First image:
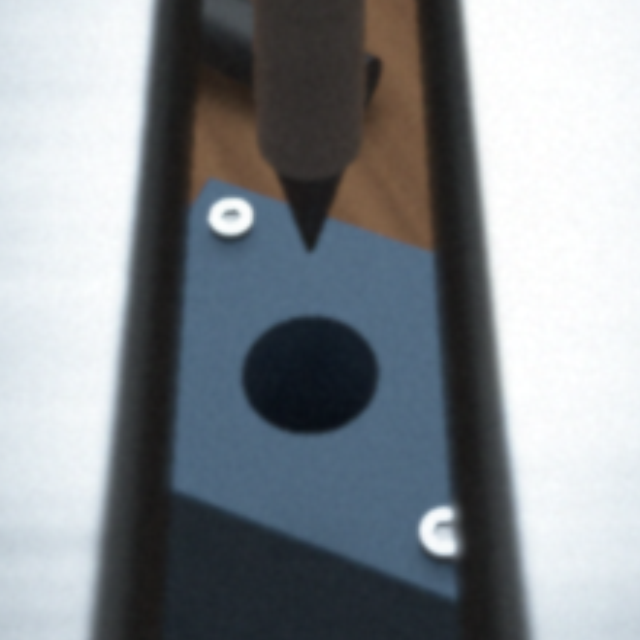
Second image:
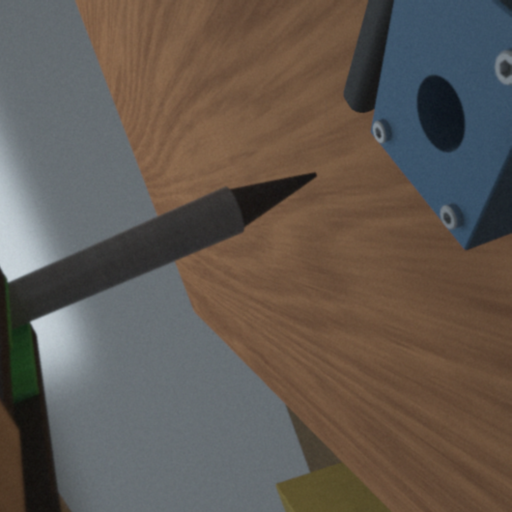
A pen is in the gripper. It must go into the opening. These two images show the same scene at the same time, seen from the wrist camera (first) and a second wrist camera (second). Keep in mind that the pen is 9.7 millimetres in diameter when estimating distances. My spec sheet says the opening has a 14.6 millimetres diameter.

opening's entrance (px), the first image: (310, 373)
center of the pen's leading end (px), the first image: (310, 248)
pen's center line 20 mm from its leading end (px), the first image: (309, 106)
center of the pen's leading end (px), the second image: (315, 174)
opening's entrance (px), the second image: (439, 114)
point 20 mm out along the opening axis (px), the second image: (329, 162)
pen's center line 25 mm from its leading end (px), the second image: (188, 229)
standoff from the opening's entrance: 23.6 mm
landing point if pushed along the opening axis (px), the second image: (447, 117)
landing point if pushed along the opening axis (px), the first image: (310, 393)

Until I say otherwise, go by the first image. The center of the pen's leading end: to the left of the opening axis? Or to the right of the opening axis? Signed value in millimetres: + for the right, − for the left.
0.0

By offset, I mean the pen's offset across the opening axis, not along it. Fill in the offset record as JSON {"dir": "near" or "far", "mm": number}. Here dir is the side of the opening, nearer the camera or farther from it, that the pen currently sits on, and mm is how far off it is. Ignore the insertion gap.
{"dir": "near", "mm": 2.4}

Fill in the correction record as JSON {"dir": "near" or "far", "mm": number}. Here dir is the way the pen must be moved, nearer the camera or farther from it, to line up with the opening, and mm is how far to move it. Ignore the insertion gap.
{"dir": "far", "mm": 2.4}

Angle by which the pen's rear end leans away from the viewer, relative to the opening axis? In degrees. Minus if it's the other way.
0

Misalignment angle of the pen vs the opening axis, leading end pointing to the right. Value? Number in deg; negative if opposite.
0
